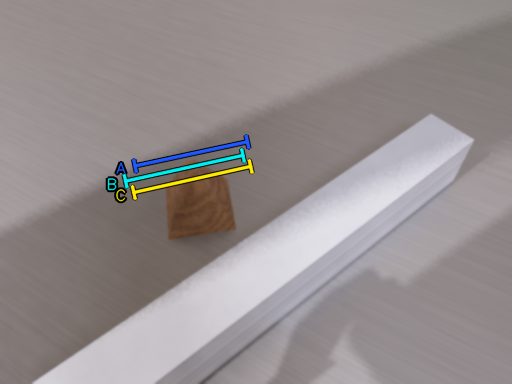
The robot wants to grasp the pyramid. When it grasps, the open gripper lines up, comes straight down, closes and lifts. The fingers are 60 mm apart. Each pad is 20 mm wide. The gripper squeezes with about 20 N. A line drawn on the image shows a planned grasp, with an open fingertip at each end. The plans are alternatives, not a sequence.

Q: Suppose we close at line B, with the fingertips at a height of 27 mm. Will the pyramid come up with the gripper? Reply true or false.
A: true

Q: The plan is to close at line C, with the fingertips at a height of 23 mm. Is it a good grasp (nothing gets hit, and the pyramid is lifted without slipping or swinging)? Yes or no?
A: Yes
